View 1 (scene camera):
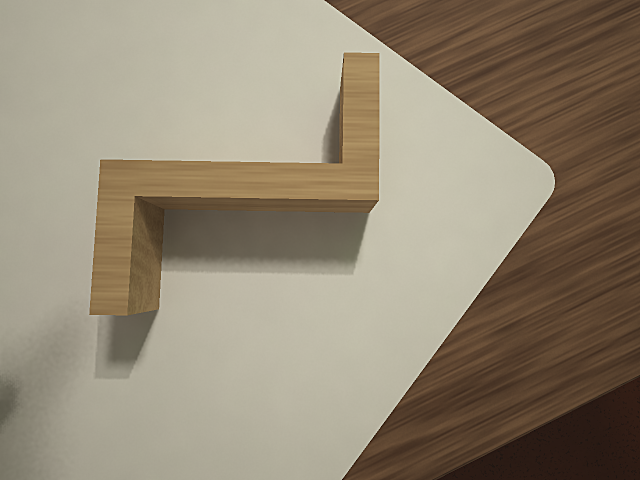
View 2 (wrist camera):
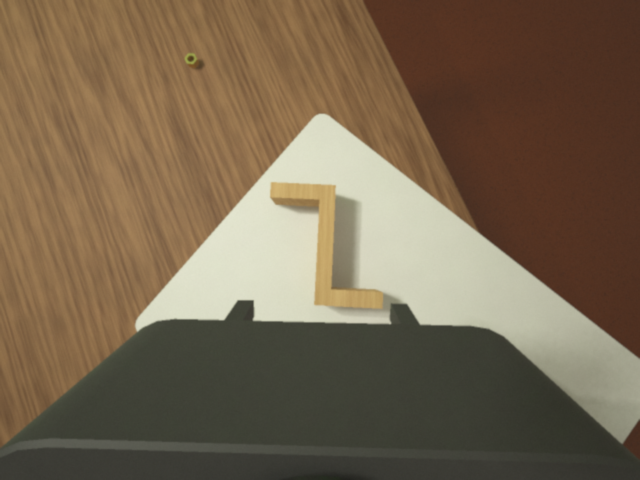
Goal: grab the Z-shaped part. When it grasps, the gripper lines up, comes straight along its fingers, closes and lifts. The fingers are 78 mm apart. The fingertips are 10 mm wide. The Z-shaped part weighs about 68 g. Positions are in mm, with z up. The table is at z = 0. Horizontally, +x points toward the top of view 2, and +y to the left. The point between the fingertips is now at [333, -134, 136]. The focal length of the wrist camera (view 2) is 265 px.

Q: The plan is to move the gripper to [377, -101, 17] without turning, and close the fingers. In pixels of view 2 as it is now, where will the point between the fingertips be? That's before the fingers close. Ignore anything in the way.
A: [290, 247]

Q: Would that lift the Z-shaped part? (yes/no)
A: no
